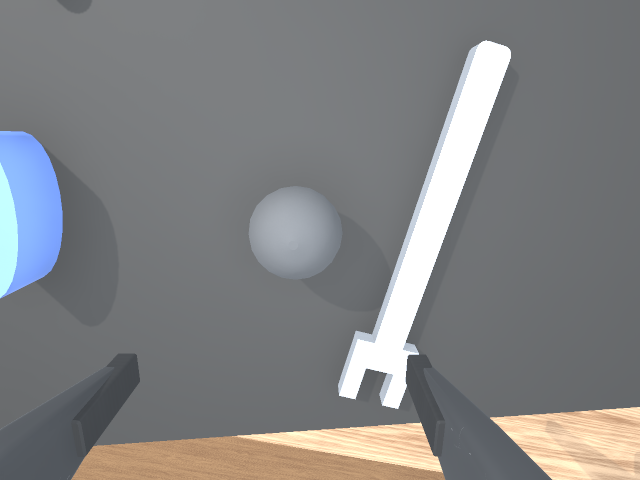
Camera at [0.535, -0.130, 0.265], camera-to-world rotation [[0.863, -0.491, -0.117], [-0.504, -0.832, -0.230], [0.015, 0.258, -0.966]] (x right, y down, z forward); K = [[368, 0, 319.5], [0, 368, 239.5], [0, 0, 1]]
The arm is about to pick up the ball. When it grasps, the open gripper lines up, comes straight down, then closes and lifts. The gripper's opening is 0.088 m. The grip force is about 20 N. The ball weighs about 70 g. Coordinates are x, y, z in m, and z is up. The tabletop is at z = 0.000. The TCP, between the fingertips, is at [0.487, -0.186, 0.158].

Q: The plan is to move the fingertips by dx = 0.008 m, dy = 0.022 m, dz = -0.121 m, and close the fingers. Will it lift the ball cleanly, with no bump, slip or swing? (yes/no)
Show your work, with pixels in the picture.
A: Open fingertips: [215, 221] and [355, 222]
Their height above the table: 0.037 m
Way in: clear.
The fingers overlap it by 0.023 m from their tips.
Width at the pads: 0.056 m
Once gripped, the pads press on it about 15° from head-on.
Weight: about 70 g
Center of mass: [295, 232], 0.009 m horizontally from the middle of where it's gripped
The pads can hold that.
Answer: yes

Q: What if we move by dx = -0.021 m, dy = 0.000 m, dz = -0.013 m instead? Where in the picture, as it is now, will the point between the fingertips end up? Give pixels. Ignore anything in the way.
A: [230, 371]

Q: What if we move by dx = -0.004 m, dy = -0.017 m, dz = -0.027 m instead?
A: [293, 365]

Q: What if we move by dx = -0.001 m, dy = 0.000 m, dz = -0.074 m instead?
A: [286, 285]
